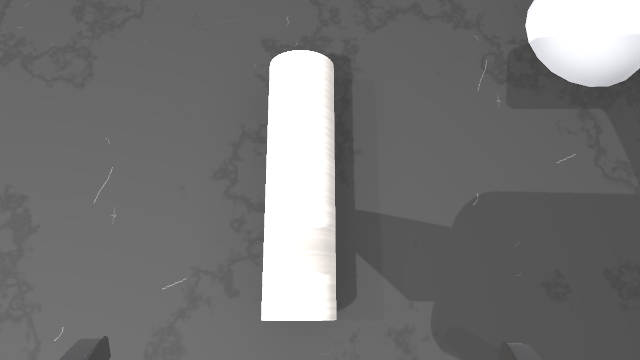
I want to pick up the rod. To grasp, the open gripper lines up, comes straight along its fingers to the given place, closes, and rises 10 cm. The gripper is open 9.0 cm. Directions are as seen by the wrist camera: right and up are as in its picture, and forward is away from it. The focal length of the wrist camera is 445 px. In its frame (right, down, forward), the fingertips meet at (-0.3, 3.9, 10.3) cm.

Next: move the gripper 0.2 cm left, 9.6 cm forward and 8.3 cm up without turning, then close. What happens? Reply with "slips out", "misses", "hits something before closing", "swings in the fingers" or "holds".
misses
